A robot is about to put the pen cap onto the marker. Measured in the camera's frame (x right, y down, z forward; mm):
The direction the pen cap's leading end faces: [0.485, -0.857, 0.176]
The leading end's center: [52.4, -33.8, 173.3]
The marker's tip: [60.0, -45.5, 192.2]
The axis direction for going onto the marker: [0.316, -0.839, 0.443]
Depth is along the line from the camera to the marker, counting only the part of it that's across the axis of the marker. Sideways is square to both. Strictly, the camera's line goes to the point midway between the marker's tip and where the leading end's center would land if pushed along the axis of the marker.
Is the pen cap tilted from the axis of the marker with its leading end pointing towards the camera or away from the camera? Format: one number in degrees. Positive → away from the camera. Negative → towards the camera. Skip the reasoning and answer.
-13
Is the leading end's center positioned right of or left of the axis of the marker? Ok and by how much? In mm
0 mm
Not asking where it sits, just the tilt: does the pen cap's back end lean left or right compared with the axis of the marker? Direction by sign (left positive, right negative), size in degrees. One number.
13
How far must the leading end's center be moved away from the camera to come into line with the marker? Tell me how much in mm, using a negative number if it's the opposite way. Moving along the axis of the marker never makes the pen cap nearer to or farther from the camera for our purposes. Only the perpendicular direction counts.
11
